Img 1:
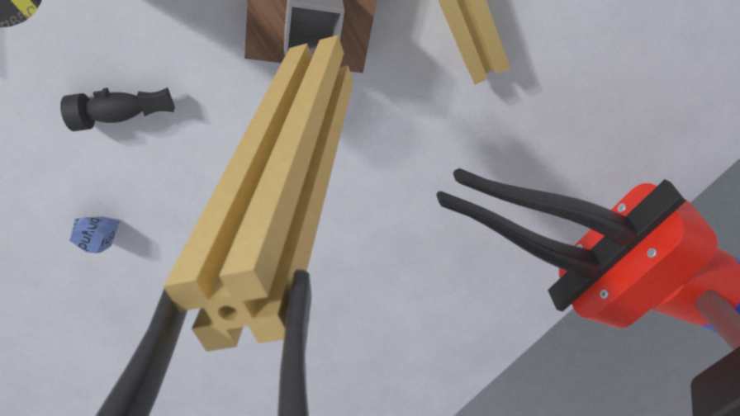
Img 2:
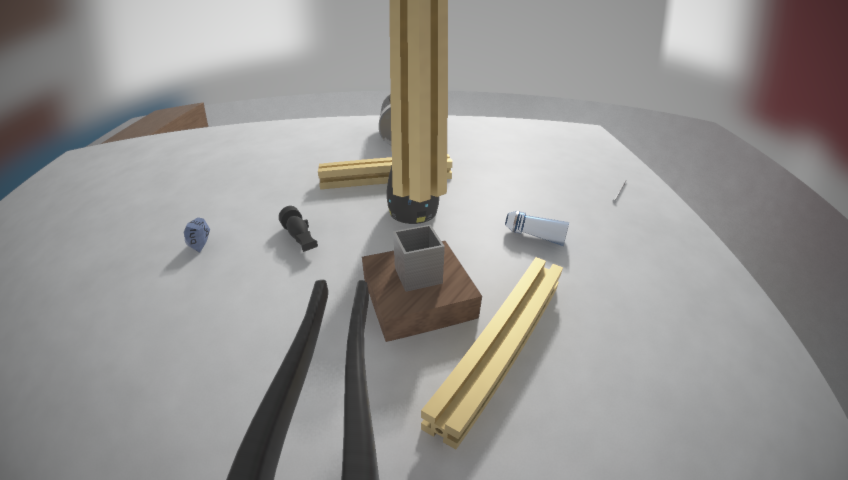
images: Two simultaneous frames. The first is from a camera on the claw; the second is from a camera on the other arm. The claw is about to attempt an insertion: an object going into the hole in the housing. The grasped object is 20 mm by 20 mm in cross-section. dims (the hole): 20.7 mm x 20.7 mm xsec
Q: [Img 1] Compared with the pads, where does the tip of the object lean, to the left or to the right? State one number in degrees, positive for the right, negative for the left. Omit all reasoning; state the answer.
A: +4
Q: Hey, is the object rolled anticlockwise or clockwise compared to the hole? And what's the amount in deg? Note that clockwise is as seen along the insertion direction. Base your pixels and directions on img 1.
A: Anticlockwise, 27°
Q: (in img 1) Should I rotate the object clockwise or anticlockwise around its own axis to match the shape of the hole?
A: Clockwise
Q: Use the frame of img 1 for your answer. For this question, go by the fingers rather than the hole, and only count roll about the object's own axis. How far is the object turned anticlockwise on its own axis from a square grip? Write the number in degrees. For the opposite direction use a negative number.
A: +17
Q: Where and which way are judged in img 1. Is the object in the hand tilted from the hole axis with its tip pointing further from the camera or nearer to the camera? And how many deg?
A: Further, 5°
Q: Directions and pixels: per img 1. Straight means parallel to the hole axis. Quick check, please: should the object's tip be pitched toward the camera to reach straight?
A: Yes
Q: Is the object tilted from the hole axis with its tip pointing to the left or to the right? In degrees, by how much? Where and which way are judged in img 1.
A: Right, 10°
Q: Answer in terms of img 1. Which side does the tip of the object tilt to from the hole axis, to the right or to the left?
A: Right
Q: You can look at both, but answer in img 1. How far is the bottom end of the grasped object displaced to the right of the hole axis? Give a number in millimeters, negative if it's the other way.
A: +2
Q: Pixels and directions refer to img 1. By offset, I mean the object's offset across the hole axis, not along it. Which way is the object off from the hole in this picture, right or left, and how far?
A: Right, 2 mm
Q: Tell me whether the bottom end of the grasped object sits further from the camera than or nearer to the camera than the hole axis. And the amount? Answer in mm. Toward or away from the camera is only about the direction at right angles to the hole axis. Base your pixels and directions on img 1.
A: 0 mm
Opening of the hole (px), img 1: [313, 33]
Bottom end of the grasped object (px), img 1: [321, 65]
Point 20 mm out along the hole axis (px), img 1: [314, 53]
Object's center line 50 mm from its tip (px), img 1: [299, 124]
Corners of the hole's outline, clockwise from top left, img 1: [291, 6], [340, 13], [333, 58], [287, 52]
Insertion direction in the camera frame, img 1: [-0.10, -0.64, 0.76]
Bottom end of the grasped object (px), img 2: [419, 194]
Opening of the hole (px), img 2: [418, 238]
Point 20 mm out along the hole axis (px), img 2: [418, 208]
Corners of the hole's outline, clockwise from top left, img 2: [395, 232], [429, 226], [441, 245], [406, 252]
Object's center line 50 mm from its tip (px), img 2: [419, 98]
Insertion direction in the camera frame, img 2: [-0.01, 0.82, 0.58]
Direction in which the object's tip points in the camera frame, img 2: [0.00, 0.91, 0.41]
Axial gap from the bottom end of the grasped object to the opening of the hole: 30 mm
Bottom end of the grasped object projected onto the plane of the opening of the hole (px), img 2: [419, 240]
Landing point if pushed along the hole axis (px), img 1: [319, 33]
